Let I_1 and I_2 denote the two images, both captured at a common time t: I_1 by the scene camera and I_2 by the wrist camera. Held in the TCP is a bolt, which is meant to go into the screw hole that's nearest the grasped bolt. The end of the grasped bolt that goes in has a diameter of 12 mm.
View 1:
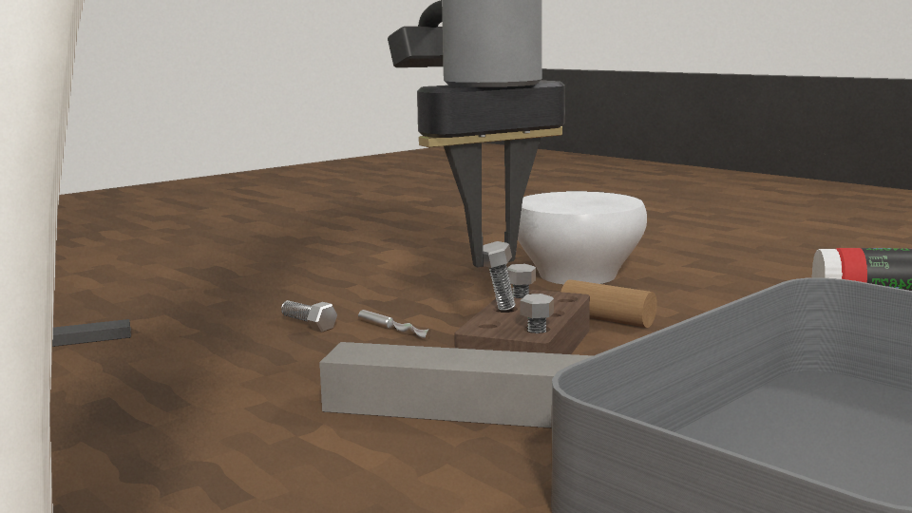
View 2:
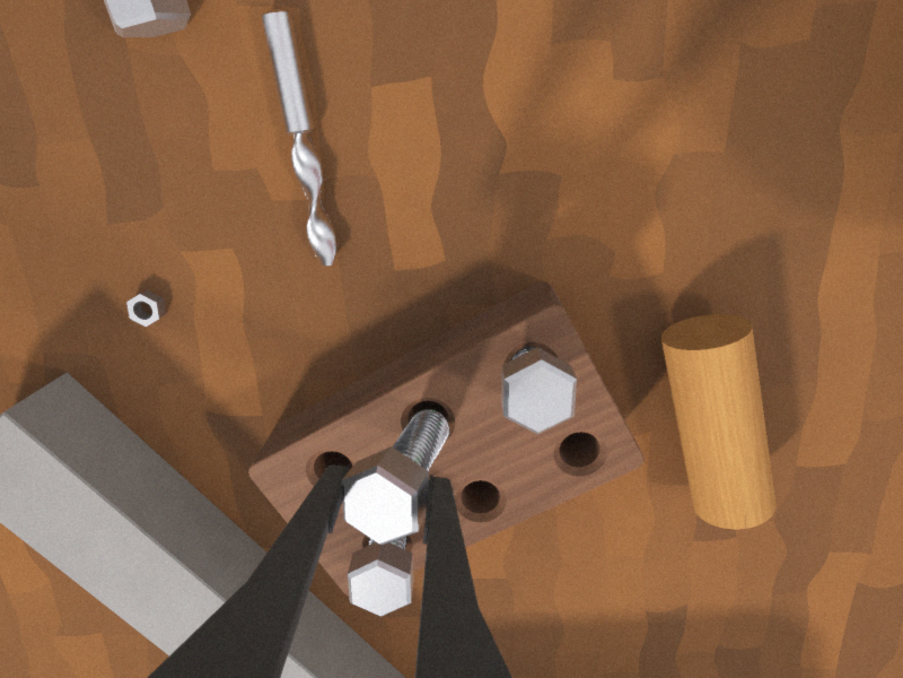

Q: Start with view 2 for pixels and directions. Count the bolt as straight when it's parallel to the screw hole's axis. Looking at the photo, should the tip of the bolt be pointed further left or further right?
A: It should be pointed further left.
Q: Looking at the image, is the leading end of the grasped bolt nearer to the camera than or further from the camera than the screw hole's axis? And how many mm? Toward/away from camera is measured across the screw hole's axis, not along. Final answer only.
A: further, 1 mm
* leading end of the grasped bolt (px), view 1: (506, 306)
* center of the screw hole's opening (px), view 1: (505, 308)
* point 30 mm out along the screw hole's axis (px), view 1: (504, 265)
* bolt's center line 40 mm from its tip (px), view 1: (494, 252)
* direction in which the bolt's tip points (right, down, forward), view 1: [0.22, 0.92, 0.34]
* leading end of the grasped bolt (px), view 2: (430, 426)
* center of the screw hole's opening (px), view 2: (428, 422)
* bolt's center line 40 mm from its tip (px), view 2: (383, 499)
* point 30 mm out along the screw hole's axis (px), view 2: (421, 478)
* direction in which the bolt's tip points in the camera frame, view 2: [0.25, -0.30, 0.92]
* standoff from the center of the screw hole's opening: 1 mm
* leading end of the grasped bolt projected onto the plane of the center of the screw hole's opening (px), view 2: (430, 424)
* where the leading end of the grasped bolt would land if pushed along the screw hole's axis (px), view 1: (506, 308)
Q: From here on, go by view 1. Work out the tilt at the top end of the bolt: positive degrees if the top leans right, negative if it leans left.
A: -11°
